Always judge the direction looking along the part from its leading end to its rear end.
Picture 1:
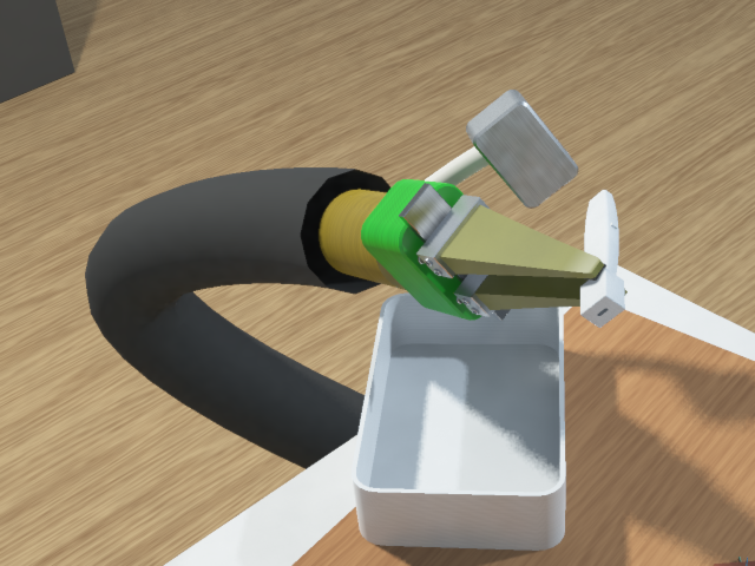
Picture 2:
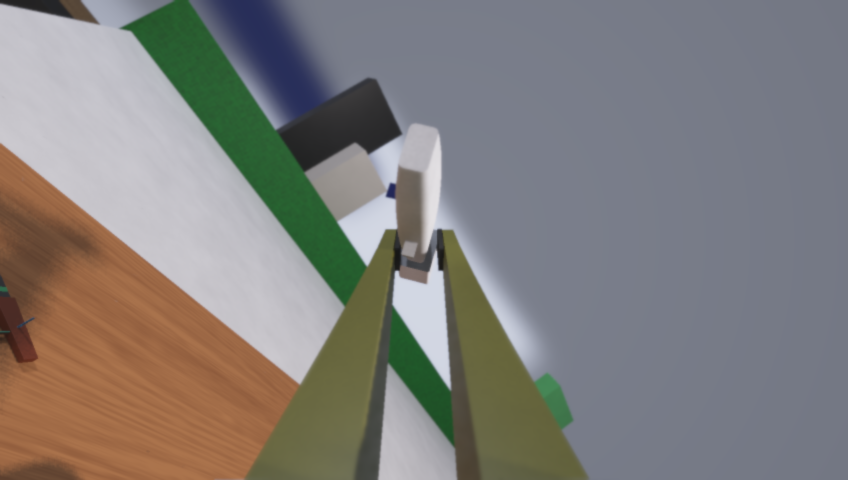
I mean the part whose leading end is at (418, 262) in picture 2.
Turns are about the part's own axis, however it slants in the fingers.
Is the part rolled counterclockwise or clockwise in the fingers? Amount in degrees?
14.4° counterclockwise
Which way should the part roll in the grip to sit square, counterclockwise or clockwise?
clockwise
